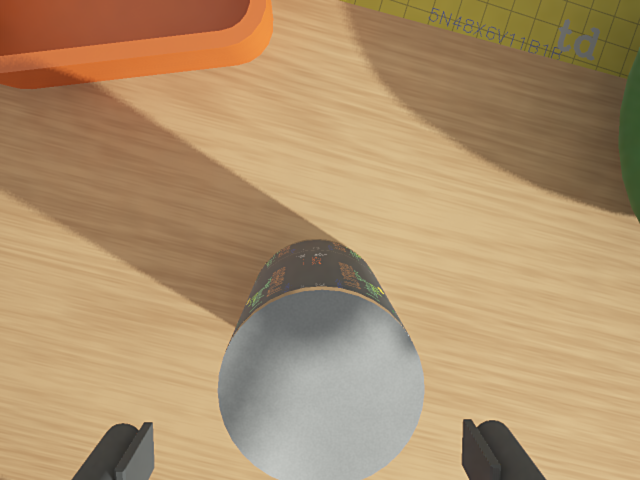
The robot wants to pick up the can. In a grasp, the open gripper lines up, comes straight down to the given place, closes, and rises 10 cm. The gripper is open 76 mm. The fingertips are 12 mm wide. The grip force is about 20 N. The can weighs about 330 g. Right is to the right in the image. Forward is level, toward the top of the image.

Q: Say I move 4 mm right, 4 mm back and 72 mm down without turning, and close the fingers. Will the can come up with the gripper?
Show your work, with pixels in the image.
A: Open fingertips: (215, 363) and (423, 361)
Their height above the table: 93 mm
Way in: clear.
The fingers overlap it by 29 mm from their tips.
Width at the pads: 65 mm
Once gripped, the pads press on it head-on.
Weight: about 330 g
Center of mass: (318, 336), 1 mm horizontally from the middle of where it's gripped
The pads can hold that.
Answer: Yes.

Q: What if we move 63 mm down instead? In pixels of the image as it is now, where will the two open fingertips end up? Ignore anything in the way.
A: (199, 361) and (417, 359)
